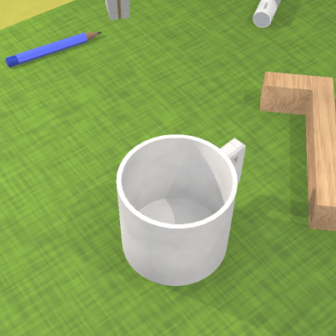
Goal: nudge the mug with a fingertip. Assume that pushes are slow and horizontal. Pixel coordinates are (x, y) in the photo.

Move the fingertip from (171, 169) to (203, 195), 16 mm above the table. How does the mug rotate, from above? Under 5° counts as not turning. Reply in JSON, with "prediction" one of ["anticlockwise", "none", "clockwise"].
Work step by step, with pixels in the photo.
In the photo, it goes mostly right.
The center of mass is at (180, 212). Projected to the push's height, it's at (180, 223).
The push's line passes above the center of mass.
Pushing right, above the center of mass, turns it clockwise.
Answer: {"prediction": "clockwise"}
